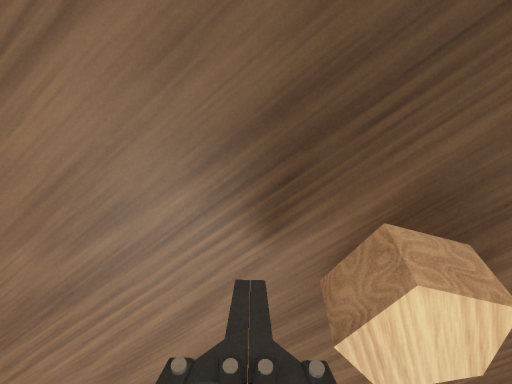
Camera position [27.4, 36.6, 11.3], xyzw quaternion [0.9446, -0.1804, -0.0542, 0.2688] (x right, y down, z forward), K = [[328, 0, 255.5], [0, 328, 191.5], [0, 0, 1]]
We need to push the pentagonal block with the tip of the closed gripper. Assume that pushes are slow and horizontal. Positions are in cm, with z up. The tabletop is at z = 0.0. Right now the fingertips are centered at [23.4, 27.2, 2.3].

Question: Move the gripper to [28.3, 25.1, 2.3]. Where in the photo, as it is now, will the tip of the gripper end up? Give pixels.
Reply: [383, 292]

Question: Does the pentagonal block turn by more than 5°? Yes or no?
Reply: Yes

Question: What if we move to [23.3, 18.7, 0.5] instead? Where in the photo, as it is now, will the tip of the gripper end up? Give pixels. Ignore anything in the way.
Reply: [306, 360]
